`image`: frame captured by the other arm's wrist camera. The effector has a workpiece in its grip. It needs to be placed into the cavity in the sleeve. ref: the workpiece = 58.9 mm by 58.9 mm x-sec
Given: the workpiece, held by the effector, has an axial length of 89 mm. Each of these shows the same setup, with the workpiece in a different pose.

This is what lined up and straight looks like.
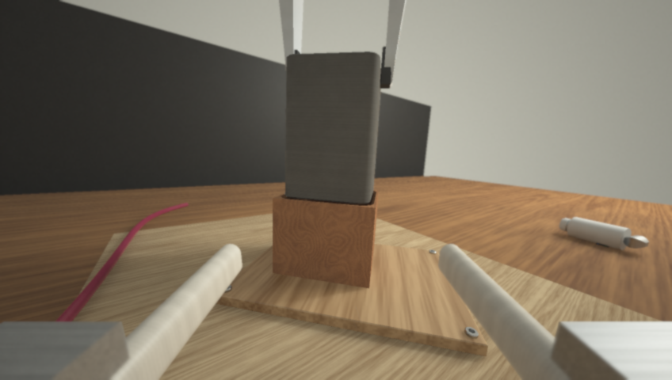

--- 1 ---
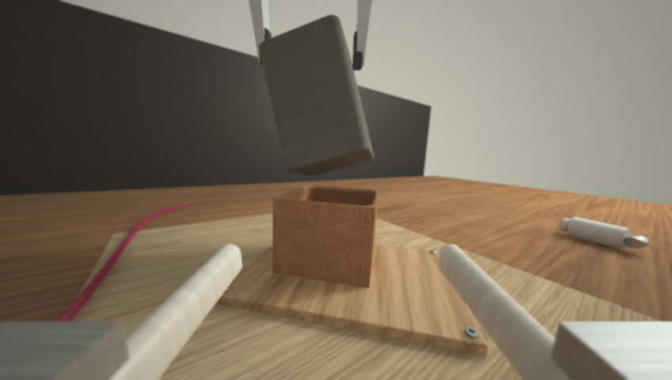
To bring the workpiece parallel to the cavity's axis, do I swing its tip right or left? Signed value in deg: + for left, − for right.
+15
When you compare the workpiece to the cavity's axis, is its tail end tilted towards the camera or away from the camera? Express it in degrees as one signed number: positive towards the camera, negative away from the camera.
-12
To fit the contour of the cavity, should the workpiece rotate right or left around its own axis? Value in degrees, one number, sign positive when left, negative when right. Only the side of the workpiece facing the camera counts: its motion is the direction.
0
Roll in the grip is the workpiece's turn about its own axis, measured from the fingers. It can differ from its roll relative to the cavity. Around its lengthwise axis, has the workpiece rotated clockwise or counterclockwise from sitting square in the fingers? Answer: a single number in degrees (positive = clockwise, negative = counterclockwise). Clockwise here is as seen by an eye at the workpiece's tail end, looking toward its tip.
+13
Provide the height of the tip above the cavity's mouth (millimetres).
21.8 mm

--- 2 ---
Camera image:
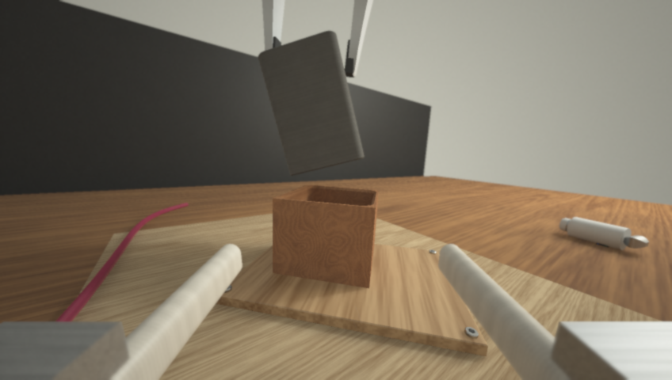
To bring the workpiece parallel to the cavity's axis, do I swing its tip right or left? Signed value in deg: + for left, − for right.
+17
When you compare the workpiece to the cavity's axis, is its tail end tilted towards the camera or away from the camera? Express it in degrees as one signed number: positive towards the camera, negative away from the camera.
-2
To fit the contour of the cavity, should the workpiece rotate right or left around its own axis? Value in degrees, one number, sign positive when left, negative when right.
+6
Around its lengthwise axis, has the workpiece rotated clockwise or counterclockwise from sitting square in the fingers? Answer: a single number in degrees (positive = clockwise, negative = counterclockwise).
-6
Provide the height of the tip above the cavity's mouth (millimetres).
20.1 mm

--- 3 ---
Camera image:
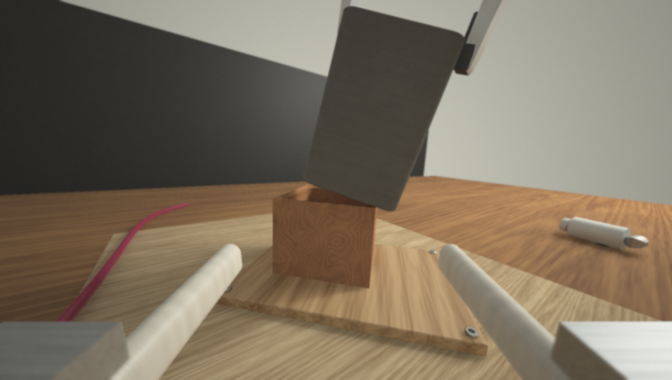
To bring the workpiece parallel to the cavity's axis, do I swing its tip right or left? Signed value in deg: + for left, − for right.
-13
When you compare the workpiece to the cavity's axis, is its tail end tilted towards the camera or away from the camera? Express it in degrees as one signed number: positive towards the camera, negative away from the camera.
+11
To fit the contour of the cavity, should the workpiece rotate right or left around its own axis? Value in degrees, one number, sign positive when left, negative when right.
0
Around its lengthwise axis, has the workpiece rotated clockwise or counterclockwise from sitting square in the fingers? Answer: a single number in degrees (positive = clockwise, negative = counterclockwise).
-24
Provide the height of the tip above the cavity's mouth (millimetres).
10.7 mm

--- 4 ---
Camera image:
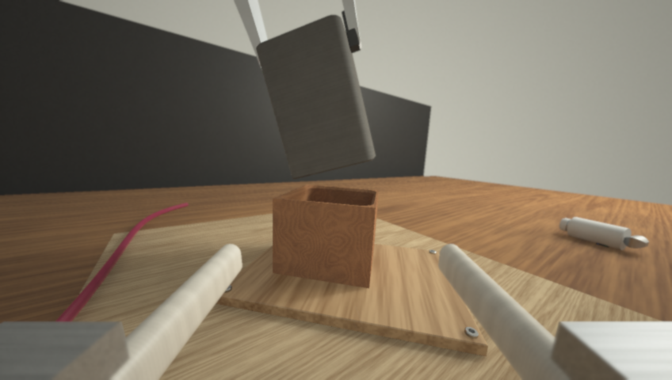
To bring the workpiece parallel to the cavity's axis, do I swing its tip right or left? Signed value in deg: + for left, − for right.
+17
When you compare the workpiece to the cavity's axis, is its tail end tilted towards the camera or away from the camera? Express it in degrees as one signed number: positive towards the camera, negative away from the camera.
-2
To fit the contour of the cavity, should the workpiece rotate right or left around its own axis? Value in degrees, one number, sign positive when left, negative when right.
0
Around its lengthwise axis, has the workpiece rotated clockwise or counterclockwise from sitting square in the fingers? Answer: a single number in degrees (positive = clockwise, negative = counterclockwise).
0
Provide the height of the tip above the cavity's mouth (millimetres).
20.3 mm

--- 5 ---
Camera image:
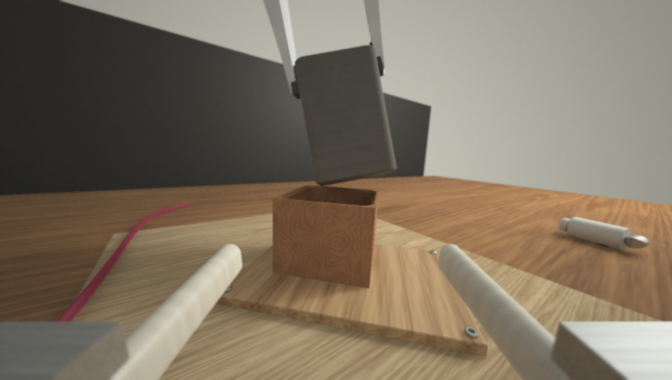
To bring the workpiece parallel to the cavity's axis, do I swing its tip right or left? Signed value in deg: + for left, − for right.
+13
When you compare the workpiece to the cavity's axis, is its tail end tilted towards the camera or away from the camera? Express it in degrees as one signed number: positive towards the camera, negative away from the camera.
-10
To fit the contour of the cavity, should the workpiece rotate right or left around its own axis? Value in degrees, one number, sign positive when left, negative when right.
+12
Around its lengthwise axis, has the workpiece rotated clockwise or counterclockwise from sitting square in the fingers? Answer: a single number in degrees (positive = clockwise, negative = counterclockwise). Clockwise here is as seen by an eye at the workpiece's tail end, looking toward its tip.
-12
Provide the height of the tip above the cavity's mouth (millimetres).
10.8 mm
